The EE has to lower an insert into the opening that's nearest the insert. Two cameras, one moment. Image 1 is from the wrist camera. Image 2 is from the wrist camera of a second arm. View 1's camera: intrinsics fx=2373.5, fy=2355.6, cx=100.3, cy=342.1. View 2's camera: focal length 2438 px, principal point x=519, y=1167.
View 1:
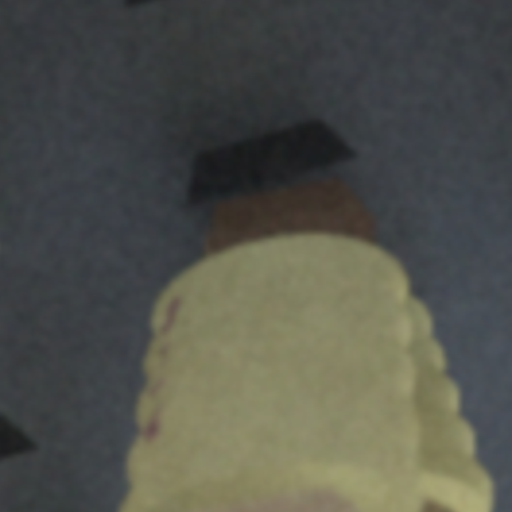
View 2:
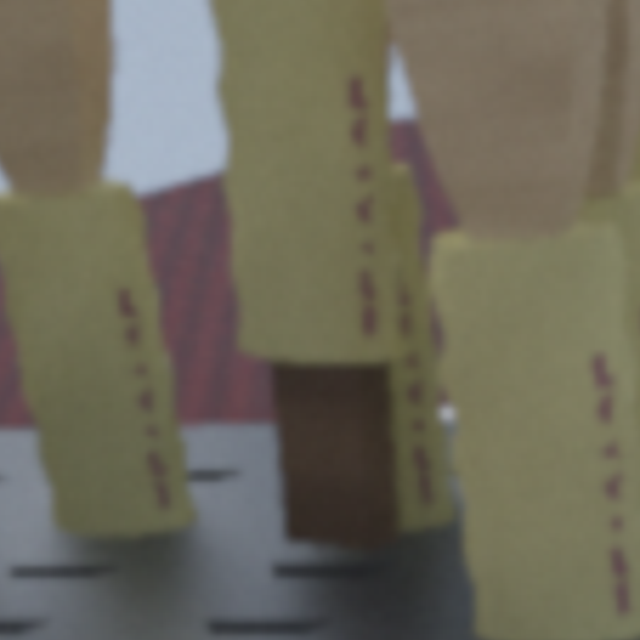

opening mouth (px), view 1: x=264, y=159
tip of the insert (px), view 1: x=282, y=210
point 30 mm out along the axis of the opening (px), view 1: x=305, y=341
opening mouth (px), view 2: x=325, y=570
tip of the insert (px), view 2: x=334, y=541
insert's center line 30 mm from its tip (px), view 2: x=306, y=136
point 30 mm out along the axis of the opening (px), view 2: x=261, y=164
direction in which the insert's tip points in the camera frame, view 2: [0.03, 0.84, 0.55]
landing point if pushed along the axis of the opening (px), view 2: x=337, y=557
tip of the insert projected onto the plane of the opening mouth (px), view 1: x=281, y=203
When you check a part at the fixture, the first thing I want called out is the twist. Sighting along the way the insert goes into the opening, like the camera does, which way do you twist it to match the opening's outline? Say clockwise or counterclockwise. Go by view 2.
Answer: counterclockwise
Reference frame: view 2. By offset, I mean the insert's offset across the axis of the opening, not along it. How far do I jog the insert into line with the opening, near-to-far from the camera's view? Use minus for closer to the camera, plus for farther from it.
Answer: -3 mm
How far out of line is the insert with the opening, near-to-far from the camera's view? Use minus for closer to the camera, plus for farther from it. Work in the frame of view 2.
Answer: +3 mm
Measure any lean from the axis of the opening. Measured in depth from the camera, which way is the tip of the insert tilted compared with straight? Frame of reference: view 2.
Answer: Away from the camera
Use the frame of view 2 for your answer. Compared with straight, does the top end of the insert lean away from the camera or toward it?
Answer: toward
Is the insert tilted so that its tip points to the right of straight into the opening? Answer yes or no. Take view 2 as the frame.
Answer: no
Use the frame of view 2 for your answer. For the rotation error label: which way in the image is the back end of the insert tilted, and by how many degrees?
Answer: Right, 5°
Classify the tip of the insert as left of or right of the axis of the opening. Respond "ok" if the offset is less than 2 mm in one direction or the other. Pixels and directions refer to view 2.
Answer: ok
